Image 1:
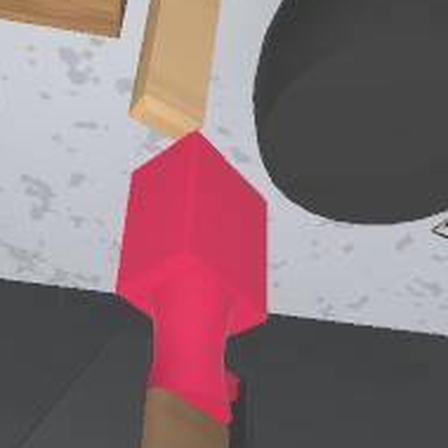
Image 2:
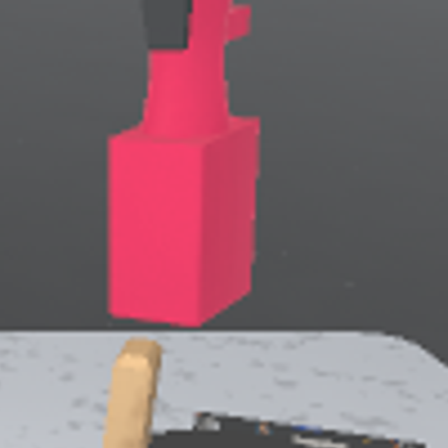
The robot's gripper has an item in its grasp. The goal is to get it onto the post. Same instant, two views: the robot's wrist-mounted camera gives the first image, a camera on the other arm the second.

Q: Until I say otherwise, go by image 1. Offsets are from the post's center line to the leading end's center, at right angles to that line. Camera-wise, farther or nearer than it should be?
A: Farther
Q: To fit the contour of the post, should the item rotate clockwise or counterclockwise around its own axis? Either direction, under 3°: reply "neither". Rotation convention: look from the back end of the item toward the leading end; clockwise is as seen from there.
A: counterclockwise
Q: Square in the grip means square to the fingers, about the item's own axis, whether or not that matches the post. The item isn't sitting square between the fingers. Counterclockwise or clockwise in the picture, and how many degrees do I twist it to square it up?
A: Counterclockwise, 18°
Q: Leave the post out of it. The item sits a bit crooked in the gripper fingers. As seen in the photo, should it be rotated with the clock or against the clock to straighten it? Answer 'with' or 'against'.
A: against
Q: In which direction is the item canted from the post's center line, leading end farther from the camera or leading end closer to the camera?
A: farther
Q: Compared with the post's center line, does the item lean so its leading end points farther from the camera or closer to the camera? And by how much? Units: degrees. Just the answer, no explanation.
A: 7° farther
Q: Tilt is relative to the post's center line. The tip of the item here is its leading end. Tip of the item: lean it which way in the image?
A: Right
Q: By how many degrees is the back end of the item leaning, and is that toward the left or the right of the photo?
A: 2°, toward the right.
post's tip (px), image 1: [164, 126]
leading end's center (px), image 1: [200, 187]
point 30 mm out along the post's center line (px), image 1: [138, 287]
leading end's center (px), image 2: [181, 303]
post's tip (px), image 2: [140, 347]
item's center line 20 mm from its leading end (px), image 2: [184, 162]
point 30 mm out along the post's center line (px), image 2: [171, 129]
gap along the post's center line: 0.004 m
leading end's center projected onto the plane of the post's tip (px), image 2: [177, 331]
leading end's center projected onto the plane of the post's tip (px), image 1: [203, 167]
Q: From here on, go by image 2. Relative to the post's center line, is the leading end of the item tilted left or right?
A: right
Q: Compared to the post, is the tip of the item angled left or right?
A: Right.
